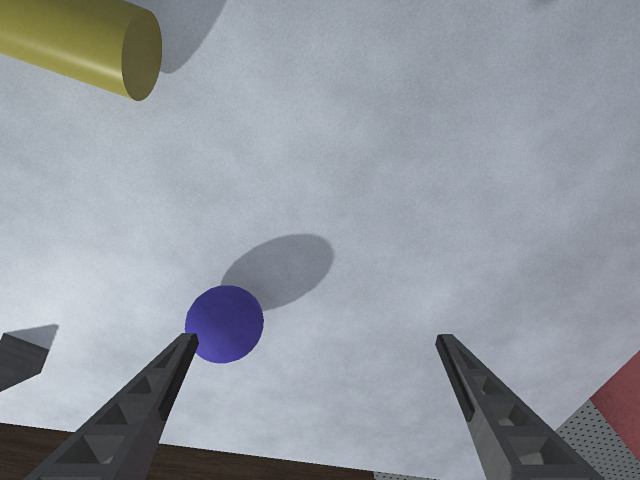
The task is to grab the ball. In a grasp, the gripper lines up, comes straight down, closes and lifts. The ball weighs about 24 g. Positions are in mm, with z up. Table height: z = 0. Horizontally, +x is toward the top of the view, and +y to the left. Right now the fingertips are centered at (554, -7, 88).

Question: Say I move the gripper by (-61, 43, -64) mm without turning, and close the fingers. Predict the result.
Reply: It's held firmly, and lifts cleanly.
